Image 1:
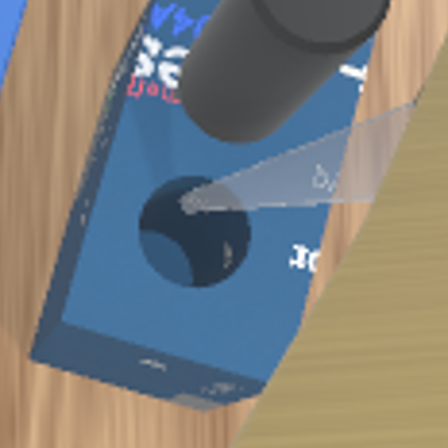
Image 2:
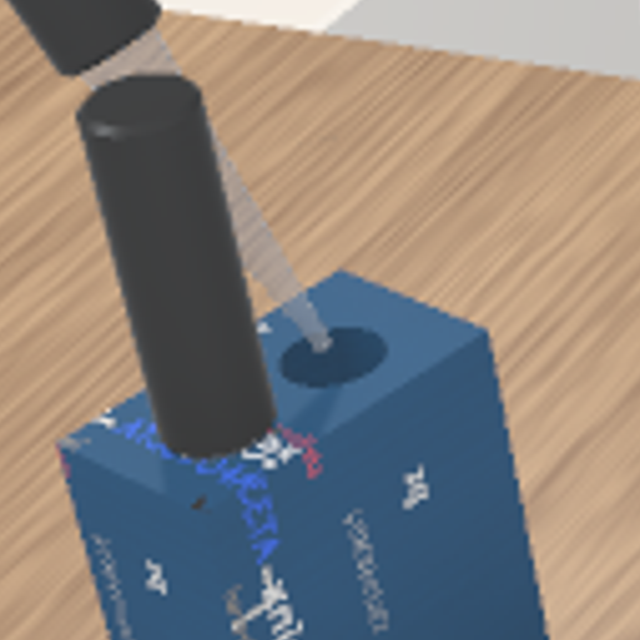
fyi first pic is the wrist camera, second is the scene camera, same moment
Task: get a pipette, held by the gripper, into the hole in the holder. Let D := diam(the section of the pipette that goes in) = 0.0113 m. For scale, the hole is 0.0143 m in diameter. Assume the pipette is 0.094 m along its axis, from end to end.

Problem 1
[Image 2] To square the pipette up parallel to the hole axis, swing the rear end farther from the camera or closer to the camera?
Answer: closer
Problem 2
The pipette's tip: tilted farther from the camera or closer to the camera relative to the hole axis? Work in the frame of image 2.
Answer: closer
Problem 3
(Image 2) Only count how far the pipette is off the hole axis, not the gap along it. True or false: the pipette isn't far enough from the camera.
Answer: True
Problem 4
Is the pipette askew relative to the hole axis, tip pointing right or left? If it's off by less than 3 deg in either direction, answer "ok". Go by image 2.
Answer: right
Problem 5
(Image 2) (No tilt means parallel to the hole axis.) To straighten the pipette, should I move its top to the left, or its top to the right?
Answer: Top to the right
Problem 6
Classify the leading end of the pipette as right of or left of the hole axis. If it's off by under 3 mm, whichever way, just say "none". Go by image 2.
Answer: none
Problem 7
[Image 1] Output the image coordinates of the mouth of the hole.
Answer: [194, 231]
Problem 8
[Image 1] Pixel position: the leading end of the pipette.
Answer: [187, 202]
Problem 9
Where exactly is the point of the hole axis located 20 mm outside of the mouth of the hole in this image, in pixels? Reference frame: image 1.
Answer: [222, 205]
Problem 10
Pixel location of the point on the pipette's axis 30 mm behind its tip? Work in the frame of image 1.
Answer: [351, 165]
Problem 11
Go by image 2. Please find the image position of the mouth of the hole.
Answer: [333, 357]
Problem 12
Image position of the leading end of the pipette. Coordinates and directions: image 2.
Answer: [325, 346]
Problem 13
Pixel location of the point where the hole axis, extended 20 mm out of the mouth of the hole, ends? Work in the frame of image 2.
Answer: [303, 225]
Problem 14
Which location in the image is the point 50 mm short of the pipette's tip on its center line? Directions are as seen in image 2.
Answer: [98, 23]
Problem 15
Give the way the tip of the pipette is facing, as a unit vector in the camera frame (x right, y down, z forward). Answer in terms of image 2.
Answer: [0.51, 0.79, 0.33]
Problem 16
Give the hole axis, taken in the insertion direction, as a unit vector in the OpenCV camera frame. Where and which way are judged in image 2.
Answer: [0.09, 0.82, 0.57]
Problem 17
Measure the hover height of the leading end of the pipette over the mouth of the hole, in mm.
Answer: 3.8 mm
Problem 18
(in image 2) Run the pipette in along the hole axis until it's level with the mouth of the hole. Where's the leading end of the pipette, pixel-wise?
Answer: [330, 370]
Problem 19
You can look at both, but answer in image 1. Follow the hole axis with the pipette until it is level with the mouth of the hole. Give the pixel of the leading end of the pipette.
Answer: [182, 207]
